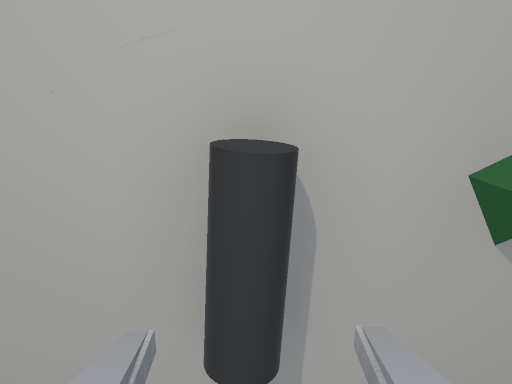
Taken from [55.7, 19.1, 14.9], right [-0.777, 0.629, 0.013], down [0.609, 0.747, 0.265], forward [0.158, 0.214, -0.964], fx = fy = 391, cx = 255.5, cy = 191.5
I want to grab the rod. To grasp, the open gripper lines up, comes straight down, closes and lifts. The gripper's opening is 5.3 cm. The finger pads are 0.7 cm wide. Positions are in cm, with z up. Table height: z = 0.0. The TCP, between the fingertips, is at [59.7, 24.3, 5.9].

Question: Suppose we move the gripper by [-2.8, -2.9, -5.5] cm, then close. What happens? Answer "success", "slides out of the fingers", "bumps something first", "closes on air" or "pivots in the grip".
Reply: success

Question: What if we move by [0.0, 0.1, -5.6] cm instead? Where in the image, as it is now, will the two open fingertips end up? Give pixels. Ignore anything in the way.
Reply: [190, 254] and [320, 252]
